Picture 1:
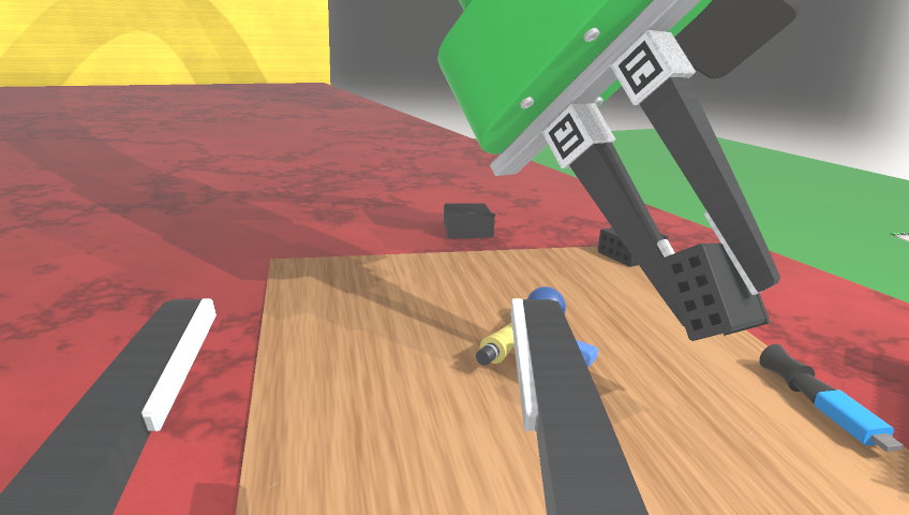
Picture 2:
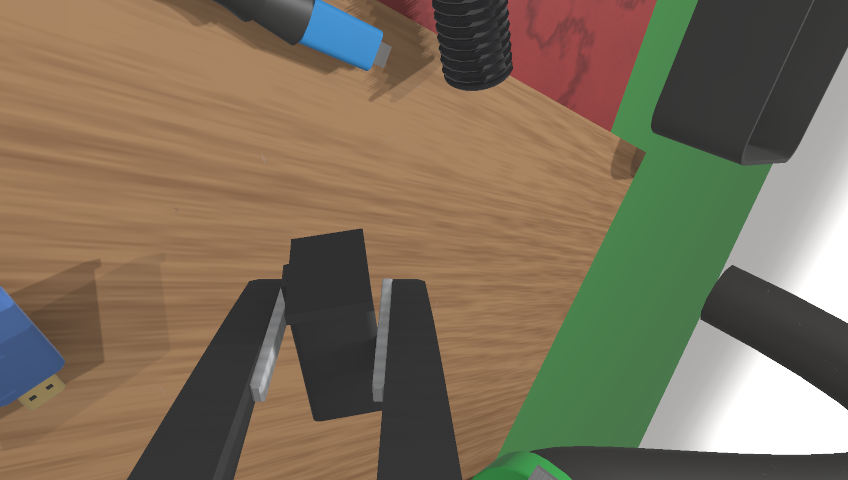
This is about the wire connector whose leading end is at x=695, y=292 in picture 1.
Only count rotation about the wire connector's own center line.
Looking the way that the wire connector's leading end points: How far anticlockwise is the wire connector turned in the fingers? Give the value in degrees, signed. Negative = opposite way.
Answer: 9
